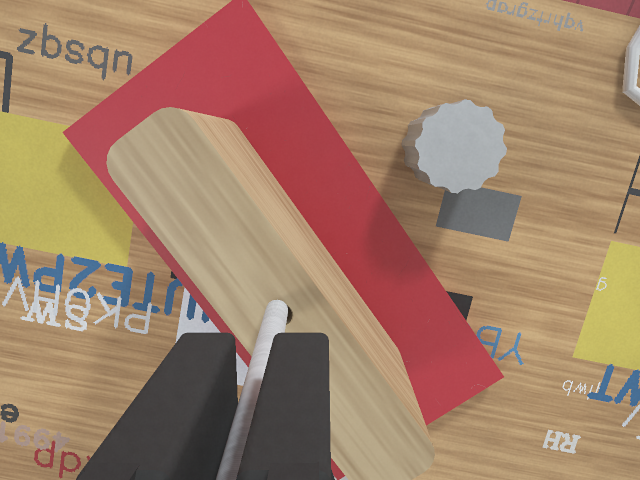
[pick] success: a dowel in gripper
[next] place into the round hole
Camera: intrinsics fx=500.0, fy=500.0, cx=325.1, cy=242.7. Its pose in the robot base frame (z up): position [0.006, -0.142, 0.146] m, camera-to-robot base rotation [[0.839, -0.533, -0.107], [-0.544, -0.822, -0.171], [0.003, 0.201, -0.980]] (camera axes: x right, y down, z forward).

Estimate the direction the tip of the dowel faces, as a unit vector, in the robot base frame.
[-0.01, 0.01, -1.00]
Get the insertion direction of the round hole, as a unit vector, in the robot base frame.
[0.00, 0.00, -1.00]
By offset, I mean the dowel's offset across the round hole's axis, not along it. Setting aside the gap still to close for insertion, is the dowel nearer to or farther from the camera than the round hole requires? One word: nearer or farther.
nearer
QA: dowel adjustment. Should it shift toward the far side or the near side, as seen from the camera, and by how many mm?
Far side, 1 mm
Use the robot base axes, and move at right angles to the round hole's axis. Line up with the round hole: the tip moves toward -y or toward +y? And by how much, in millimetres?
1 mm -y
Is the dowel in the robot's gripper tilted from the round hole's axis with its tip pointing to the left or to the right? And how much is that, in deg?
1° left
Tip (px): [276, 310]
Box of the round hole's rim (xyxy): [268, 304, 292, 326]
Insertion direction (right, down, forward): [0.00, -0.20, 0.98]
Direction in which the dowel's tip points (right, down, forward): [-0.02, -0.20, 0.98]
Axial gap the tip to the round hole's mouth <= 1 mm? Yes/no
Yes
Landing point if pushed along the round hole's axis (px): [277, 310]
